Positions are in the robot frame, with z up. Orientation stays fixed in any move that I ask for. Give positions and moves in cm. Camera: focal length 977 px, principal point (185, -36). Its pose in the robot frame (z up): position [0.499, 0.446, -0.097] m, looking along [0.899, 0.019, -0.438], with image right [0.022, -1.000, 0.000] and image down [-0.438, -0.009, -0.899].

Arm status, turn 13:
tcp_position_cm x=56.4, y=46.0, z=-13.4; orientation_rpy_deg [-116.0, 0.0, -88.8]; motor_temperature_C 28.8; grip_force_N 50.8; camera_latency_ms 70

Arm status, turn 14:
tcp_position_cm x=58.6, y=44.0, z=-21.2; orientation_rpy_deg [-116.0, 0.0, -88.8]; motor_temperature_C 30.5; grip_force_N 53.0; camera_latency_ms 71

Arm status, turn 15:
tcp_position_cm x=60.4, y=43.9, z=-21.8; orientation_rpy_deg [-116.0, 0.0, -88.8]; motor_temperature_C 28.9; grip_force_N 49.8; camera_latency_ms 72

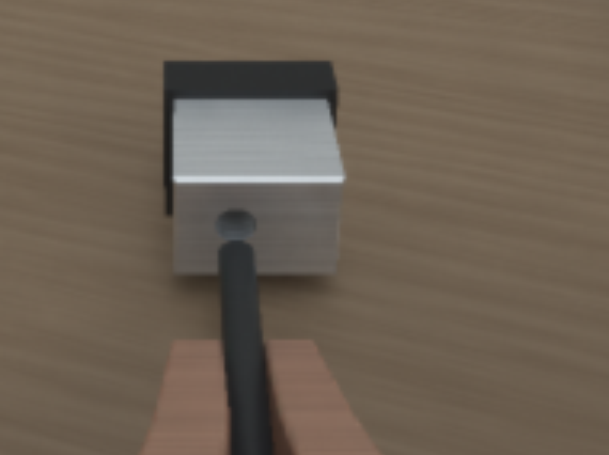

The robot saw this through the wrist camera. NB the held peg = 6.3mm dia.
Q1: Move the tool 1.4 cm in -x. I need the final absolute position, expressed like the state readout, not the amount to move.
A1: x=59.0, y=43.9, z=-21.8

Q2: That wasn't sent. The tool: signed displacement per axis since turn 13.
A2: x=4.0, y=-2.1, z=-8.4
